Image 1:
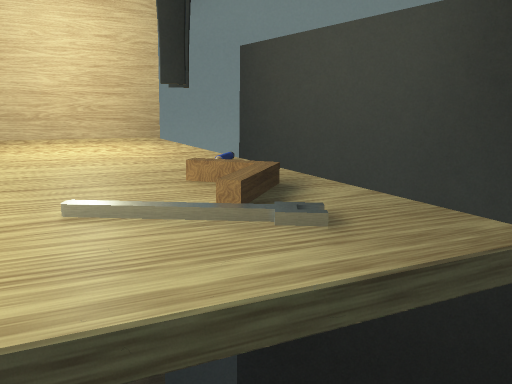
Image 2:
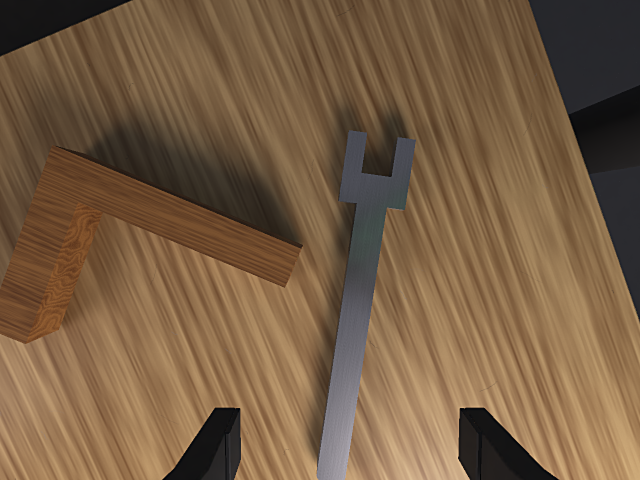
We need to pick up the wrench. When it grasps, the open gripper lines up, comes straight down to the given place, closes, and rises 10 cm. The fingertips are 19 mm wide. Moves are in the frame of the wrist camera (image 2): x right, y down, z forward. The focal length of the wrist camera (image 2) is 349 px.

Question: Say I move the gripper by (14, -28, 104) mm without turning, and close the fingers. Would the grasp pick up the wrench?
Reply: Yes

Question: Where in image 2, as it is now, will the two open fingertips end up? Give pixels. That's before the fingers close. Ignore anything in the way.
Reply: (298, 302) and (416, 302)

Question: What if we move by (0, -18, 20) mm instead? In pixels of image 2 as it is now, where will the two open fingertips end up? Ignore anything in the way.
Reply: (251, 363) and (439, 363)

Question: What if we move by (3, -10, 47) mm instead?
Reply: (269, 359) and (427, 359)

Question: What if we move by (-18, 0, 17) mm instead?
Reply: (205, 409) and (396, 409)

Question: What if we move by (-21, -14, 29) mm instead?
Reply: (206, 364) and (382, 365)

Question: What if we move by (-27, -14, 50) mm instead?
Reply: (209, 350) and (364, 350)

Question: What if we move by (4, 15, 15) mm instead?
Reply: (260, 450) and (453, 450)
